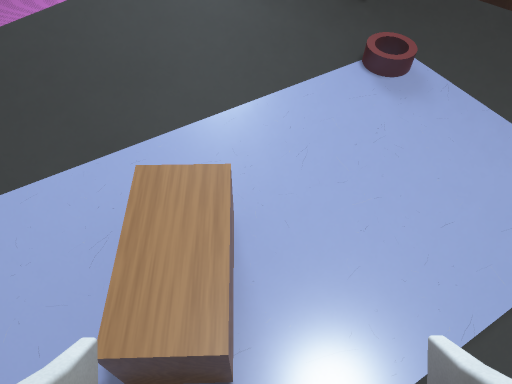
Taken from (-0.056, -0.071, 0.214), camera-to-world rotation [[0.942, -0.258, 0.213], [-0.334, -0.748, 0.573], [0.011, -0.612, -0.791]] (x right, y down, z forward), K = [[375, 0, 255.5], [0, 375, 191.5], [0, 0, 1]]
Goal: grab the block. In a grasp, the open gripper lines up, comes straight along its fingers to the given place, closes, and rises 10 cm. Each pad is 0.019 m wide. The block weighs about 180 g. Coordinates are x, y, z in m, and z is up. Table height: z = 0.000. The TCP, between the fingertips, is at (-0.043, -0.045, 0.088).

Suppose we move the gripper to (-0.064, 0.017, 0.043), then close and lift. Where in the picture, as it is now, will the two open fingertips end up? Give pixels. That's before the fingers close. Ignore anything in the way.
(69, 275) and (280, 274)

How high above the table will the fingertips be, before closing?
0.043 m

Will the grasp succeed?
Yes.

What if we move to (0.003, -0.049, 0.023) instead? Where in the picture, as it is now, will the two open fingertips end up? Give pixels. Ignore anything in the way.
(244, 374) and (463, 372)

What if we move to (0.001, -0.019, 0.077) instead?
(213, 266) and (470, 265)

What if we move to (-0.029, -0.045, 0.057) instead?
(161, 373) and (428, 371)

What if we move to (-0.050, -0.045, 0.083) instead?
(77, 380) and (400, 377)
